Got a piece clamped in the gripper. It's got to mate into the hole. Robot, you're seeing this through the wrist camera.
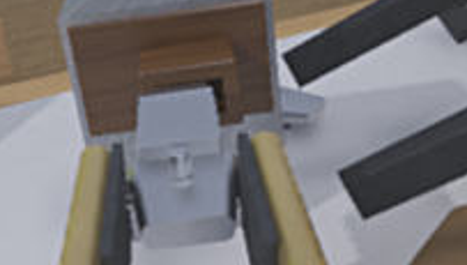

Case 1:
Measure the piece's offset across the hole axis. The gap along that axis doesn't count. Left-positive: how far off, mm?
3.6 mm

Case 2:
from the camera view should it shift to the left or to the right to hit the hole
to the right

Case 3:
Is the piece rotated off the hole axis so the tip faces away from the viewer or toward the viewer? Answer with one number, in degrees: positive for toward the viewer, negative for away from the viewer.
0

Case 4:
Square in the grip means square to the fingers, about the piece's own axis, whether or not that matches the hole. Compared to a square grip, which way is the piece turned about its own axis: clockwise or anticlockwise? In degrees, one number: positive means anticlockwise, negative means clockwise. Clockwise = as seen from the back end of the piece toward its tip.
4
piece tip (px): (177, 99)
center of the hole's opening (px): (191, 99)
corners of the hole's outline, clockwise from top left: (155, 86), (222, 77), (226, 112), (161, 121)
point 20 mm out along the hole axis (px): (196, 134)
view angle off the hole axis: 24°
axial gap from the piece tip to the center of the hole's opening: 3.5 mm
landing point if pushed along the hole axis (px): (177, 94)
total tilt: 0°
